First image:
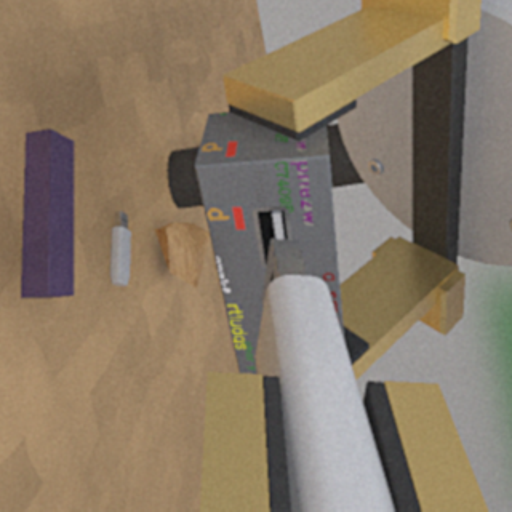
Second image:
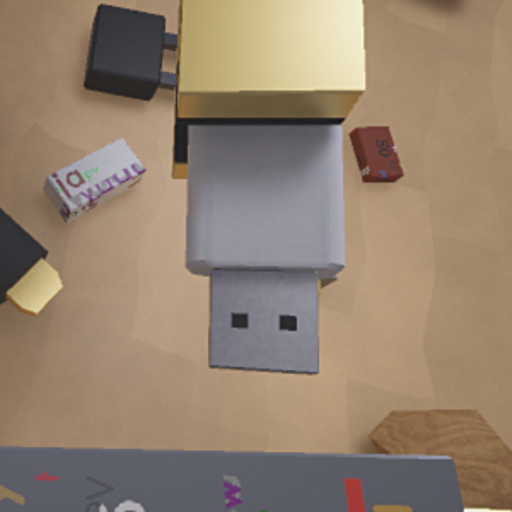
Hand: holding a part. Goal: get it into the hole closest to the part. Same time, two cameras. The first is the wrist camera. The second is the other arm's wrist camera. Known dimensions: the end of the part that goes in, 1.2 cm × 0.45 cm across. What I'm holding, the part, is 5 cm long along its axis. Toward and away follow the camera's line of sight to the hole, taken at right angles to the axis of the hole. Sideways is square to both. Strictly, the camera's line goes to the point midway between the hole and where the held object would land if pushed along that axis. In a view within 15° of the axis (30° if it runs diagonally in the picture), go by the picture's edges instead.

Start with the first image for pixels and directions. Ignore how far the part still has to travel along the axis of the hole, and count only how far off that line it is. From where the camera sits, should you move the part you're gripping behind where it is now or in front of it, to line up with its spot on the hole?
Behind
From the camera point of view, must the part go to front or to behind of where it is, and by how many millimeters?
To behind, 1.7 mm
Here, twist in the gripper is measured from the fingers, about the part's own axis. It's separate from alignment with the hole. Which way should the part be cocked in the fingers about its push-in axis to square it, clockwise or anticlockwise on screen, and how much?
anticlockwise, 3°
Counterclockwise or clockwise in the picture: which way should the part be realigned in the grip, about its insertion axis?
counterclockwise
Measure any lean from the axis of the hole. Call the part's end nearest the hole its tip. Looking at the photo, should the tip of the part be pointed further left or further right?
It should be pointed further right.
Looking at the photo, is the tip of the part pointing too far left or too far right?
It's pointing too far left.
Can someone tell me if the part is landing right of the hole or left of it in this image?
It's landing right of it.
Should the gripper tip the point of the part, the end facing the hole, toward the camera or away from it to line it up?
Toward the camera
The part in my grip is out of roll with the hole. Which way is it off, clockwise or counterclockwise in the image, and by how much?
Clockwise, by 15°.
